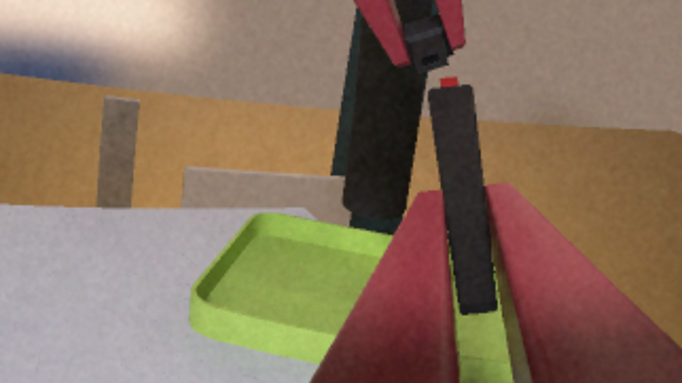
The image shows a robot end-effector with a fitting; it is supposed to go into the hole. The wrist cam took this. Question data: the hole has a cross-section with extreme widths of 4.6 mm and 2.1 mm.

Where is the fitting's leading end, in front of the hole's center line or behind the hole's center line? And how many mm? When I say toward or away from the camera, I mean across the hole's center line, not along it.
behind, 2.0 mm
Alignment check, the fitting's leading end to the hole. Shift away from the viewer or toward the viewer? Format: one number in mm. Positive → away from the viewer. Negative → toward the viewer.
-2.0
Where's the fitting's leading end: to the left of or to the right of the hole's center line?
right
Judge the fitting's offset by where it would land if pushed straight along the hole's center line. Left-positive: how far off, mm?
-3.8 mm
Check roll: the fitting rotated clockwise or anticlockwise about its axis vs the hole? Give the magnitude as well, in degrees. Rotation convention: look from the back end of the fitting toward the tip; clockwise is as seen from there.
Hard to tell from this view: somewhere between 21 deg clockwise and 11 deg anticlockwise. A closer look or another angle would help.
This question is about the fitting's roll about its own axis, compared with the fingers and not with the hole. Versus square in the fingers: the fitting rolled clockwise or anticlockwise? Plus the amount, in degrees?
Hard to tell from this view: probably between 11 deg clockwise and 21 deg anticlockwise. A closer look or another angle would help.
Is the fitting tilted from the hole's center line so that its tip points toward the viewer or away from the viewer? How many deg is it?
toward, 1 deg
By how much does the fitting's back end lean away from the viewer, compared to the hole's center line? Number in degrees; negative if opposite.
1
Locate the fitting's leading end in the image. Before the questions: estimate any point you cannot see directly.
(448, 80)
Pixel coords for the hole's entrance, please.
(430, 60)
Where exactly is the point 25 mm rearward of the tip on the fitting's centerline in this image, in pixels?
(454, 126)
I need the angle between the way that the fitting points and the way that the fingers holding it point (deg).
1 deg
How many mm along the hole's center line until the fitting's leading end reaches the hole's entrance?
9.9 mm
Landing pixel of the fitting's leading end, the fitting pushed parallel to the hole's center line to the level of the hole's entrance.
(446, 65)
